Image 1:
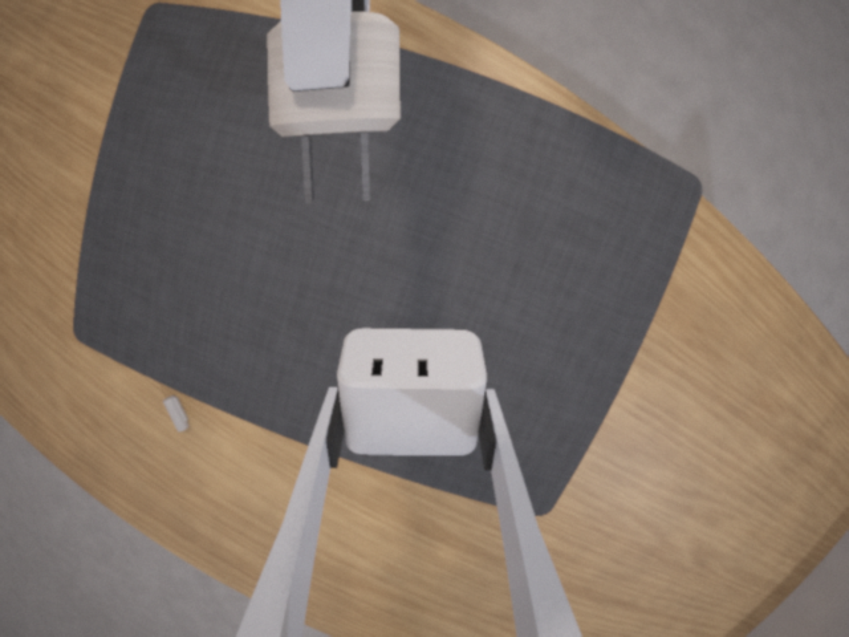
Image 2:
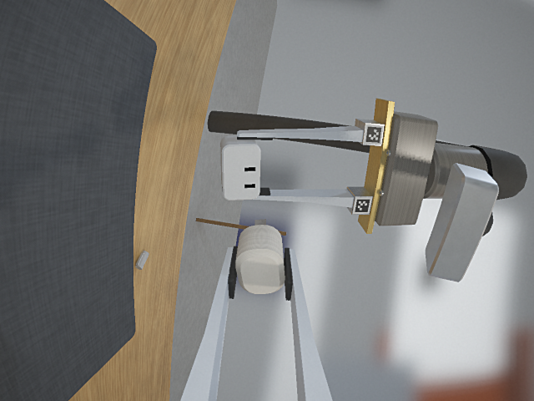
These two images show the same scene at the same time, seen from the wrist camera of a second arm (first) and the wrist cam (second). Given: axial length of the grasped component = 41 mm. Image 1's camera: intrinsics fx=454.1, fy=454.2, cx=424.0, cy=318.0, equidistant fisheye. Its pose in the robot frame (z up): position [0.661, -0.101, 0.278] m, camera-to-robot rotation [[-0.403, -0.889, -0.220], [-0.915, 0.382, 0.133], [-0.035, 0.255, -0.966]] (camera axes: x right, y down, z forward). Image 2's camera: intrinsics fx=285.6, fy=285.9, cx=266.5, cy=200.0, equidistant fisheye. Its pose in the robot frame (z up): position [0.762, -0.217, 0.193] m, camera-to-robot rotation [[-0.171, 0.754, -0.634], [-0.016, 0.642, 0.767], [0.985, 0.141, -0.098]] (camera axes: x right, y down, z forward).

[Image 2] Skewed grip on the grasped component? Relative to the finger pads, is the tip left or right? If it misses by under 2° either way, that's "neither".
neither
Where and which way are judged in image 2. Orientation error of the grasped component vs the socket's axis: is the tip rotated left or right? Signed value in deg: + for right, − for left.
11
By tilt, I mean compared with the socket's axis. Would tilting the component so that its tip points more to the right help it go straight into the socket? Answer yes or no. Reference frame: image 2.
no
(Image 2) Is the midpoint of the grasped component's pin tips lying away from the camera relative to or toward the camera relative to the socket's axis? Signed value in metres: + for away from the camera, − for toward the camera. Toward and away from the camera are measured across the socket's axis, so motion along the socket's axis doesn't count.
0.013
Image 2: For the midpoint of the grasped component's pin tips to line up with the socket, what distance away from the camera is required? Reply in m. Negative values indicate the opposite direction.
-0.013
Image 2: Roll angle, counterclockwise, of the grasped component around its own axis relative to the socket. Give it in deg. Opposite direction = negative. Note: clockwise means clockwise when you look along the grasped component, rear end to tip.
8
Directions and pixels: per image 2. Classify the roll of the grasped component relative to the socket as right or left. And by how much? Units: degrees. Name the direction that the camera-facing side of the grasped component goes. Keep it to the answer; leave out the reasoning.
left, 8°
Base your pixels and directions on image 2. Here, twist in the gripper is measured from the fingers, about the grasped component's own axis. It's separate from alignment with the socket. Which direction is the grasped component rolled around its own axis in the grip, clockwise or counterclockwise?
counterclockwise
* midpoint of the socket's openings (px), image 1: (399, 367)
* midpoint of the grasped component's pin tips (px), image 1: (338, 200)
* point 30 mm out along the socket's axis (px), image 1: (399, 272)
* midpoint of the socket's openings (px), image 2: (249, 177)
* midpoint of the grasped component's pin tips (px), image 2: (261, 229)
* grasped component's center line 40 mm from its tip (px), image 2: (260, 275)
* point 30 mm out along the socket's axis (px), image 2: (256, 194)
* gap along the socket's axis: 0.049 m
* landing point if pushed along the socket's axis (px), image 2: (250, 195)
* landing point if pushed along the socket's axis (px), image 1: (350, 367)
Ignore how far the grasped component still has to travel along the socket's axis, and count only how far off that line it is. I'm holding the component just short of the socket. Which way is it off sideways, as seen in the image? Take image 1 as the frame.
Left.
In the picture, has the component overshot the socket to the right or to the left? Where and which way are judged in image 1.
It has overshot to the left.
